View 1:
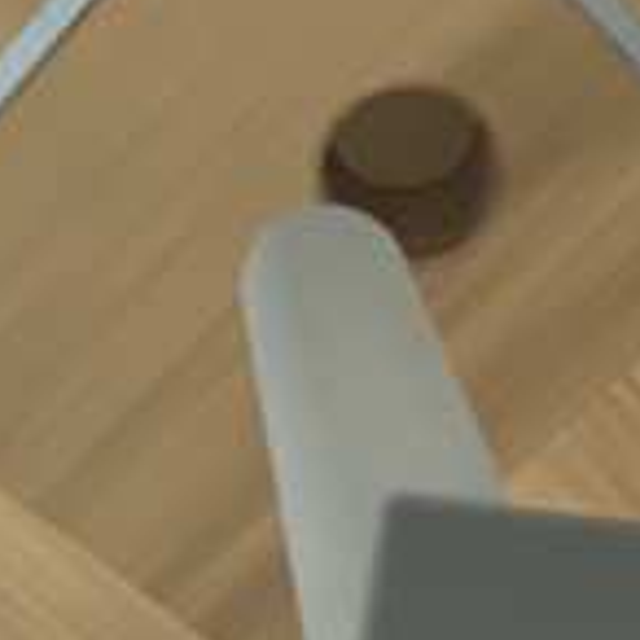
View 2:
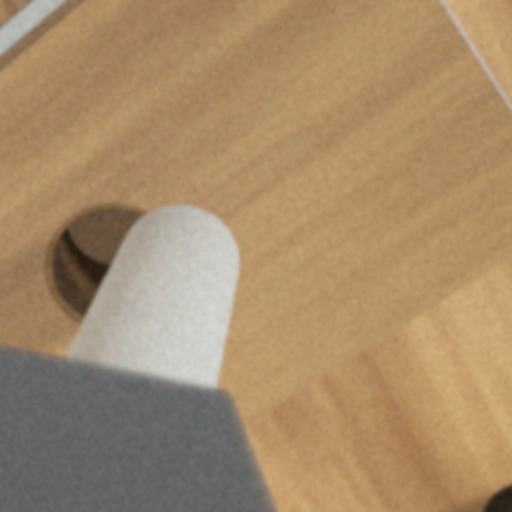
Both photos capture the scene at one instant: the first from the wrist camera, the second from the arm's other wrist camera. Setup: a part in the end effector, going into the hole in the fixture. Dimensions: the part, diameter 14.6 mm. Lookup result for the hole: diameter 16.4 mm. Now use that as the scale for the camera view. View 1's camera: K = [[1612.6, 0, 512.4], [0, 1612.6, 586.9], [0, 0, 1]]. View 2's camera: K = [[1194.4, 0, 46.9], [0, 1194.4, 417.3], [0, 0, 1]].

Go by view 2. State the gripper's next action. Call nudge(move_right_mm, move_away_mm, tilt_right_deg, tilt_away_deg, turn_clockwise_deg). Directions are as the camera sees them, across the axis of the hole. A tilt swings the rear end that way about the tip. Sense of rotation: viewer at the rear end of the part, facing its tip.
nudge(-8.5, 5.3, 7, 1, 0)
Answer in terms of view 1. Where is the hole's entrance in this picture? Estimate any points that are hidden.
(410, 179)
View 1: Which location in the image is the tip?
(325, 285)
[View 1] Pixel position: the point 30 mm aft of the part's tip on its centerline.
(371, 434)
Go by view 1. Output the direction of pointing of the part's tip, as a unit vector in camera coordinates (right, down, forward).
[-0.21, -0.51, 0.83]
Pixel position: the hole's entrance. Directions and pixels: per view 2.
(112, 269)
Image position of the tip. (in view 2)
(179, 263)
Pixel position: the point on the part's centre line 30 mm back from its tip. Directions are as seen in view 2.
(147, 354)
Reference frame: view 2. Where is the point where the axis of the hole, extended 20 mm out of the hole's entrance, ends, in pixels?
(105, 326)
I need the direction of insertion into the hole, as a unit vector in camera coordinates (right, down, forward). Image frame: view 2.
[0.09, -0.45, 0.89]
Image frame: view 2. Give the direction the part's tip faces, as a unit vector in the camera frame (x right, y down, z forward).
[0.20, -0.42, 0.89]
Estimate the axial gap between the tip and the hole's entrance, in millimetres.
11.5 mm
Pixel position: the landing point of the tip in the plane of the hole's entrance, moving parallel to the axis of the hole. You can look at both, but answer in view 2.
(178, 233)
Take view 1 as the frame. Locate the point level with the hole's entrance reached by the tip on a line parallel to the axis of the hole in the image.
(326, 242)
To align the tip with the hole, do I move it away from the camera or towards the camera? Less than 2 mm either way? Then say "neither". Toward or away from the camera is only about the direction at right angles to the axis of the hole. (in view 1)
towards
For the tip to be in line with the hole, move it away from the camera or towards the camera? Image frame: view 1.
towards
